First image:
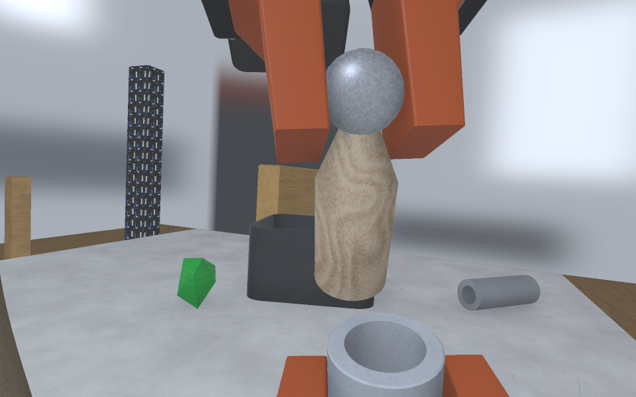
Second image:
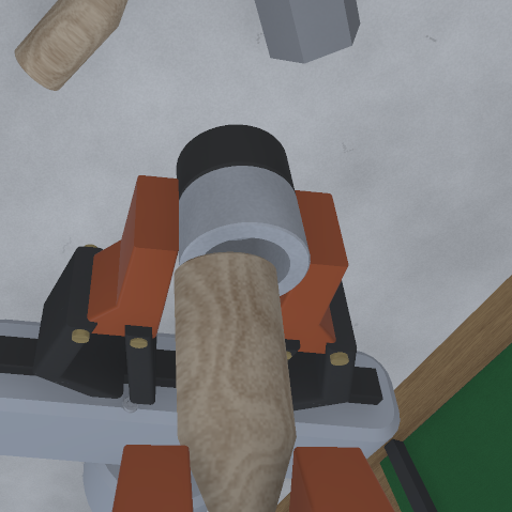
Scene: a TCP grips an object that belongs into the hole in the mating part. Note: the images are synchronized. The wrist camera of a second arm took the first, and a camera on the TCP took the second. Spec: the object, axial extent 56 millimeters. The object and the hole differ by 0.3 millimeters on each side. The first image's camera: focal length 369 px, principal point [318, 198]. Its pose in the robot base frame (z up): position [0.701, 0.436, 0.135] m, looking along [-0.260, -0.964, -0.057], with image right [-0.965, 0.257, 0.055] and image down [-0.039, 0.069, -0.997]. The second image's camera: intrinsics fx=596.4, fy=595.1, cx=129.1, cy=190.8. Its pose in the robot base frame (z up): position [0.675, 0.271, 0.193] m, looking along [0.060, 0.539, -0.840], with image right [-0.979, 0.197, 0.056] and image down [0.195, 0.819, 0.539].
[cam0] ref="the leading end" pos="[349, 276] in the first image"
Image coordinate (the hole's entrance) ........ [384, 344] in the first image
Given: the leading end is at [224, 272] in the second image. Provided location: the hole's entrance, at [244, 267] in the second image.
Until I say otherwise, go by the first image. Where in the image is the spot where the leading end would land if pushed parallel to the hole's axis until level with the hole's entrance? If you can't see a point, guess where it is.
[350, 315]
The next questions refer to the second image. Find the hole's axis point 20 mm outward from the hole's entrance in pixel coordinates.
[254, 351]
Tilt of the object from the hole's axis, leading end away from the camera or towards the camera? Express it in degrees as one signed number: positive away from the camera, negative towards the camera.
-14
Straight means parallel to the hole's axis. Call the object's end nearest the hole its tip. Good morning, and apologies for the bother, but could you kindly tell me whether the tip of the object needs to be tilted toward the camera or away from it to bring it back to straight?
Away
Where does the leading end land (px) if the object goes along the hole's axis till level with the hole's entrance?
[219, 226]
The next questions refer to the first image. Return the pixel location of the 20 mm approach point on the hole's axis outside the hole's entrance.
[386, 267]
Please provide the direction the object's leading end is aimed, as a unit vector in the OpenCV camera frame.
[-0.01, 0.87, 0.49]
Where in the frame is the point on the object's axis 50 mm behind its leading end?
[362, 81]
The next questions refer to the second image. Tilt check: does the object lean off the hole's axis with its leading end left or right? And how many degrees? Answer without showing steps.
Right, 2°
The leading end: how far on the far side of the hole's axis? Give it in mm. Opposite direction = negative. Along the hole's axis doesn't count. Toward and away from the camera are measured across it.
-14
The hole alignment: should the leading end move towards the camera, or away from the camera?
Away
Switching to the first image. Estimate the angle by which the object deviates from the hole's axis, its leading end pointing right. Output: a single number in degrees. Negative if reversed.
-4
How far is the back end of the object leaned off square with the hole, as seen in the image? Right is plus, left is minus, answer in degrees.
4°
